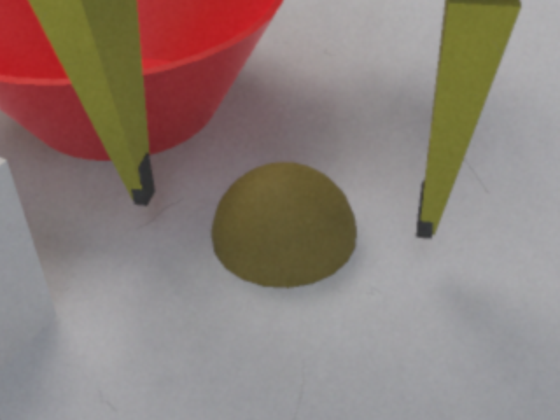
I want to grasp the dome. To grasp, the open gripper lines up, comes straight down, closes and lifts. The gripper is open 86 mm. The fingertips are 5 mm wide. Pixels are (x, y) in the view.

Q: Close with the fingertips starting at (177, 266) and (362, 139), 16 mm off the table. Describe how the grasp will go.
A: It slips out of the fingers as they lift.
